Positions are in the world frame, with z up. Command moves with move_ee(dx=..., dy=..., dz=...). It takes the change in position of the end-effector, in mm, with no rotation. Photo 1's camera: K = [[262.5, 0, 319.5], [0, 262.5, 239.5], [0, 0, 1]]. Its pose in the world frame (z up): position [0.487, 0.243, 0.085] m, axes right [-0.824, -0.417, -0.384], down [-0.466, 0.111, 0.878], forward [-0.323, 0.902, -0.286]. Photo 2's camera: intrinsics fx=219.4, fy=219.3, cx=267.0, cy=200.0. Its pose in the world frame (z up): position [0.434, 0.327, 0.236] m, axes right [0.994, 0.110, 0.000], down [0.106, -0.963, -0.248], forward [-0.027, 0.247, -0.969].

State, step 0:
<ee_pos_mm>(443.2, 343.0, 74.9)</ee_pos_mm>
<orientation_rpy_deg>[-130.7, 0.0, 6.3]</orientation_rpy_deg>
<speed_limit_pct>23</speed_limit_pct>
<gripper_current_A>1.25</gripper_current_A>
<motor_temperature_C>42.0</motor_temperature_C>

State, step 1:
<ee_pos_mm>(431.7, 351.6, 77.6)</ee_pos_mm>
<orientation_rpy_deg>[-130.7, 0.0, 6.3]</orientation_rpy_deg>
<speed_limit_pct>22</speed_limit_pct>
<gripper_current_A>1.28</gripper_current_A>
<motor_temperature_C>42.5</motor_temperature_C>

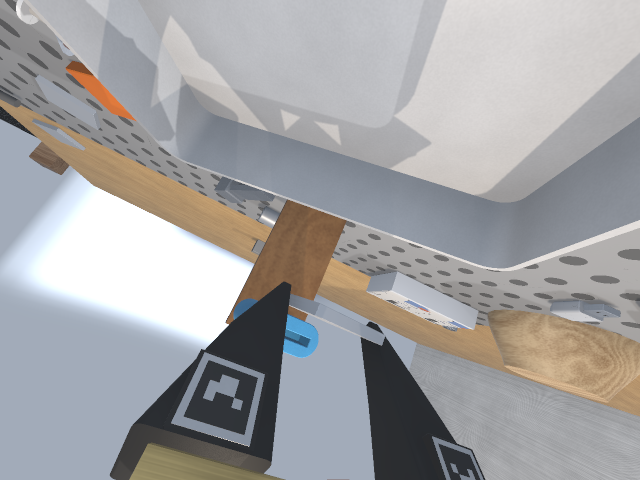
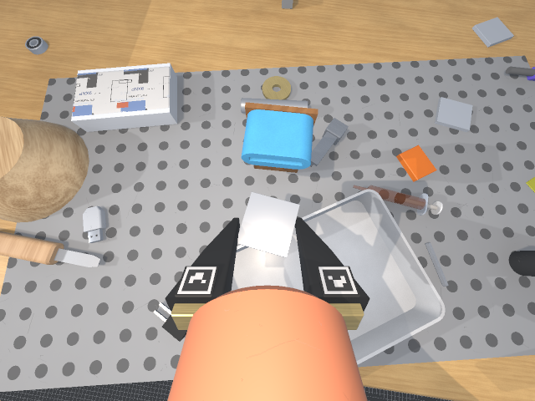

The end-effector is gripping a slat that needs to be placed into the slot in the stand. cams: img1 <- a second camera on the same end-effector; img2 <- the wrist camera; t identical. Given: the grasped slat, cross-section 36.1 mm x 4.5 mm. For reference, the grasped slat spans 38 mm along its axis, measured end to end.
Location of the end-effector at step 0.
(443.2, 343.0, 74.9)

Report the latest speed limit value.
22%

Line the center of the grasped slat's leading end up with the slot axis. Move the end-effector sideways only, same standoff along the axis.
move_ee(dx=-2.5, dy=0.0, dz=16.5)
